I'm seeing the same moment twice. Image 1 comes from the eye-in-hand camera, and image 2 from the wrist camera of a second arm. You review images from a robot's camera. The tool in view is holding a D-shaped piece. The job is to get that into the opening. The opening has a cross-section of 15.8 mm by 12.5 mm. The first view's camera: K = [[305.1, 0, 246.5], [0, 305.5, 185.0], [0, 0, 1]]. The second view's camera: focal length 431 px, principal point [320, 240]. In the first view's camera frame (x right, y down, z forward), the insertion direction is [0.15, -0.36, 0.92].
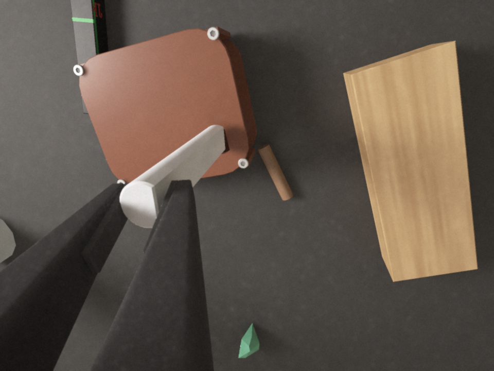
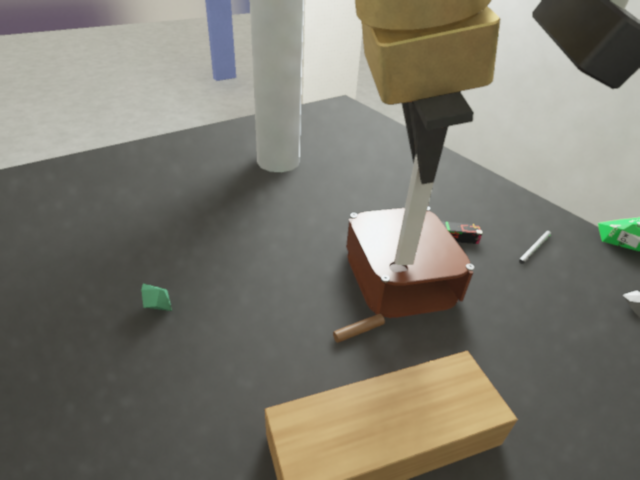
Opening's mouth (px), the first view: [220, 141]
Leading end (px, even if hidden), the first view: [217, 138]
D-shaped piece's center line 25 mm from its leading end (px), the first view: [204, 149]
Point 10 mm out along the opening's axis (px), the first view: [215, 145]
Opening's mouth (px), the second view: [398, 267]
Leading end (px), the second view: [403, 261]
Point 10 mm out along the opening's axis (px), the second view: [400, 257]
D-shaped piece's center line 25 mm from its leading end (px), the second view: [409, 236]
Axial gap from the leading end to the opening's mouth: 0.0058 m
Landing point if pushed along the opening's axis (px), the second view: [402, 267]
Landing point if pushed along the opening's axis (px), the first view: [219, 136]
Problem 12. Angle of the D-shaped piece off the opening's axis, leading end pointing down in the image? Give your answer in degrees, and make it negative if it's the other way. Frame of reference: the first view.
0
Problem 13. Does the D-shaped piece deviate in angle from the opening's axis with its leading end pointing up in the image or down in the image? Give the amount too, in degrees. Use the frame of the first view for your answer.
0°
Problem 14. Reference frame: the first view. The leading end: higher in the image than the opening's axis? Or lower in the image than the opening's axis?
Higher
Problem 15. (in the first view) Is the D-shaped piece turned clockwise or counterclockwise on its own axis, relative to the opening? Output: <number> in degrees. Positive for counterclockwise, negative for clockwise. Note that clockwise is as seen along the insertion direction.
-9
